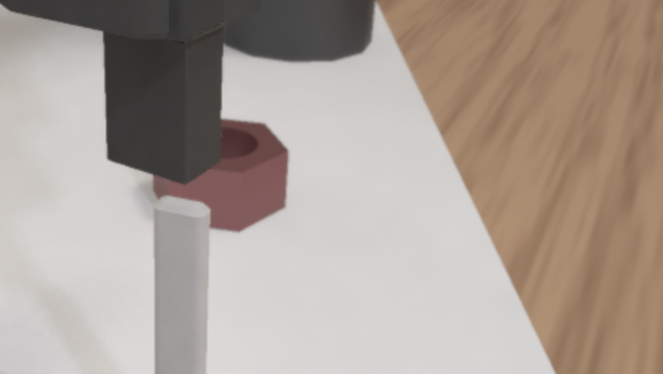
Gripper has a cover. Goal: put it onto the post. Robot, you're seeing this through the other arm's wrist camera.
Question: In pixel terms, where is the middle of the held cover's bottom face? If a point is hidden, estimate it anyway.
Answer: [163, 161]

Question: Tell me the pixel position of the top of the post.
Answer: [181, 202]

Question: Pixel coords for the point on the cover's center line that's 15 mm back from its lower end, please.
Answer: [163, 53]

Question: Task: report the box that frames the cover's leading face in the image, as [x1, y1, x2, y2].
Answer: [104, 139, 221, 186]

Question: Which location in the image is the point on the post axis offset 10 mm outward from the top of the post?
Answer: [182, 138]

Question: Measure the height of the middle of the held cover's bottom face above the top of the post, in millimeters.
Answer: 10 mm

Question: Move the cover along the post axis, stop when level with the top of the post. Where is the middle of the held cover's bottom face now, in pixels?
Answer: [163, 226]

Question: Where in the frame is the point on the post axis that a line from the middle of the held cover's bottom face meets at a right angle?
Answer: [182, 139]

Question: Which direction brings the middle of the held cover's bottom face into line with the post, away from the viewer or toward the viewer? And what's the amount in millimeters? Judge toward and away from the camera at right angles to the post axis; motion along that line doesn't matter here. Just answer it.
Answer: Away, 7 mm

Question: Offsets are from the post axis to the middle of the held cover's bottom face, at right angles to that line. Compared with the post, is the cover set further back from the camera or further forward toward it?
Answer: Further forward

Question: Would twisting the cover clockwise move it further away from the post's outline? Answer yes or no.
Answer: Yes

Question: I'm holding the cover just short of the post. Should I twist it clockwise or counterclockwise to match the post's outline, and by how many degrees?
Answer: Counterclockwise, 13 degrees.

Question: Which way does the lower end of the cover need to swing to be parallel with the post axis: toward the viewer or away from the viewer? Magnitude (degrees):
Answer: 0 deg

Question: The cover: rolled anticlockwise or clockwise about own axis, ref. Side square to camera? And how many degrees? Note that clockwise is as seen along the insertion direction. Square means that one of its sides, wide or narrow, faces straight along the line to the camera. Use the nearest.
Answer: Clockwise, 35 deg

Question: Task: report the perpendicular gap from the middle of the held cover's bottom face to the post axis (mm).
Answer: 7 mm
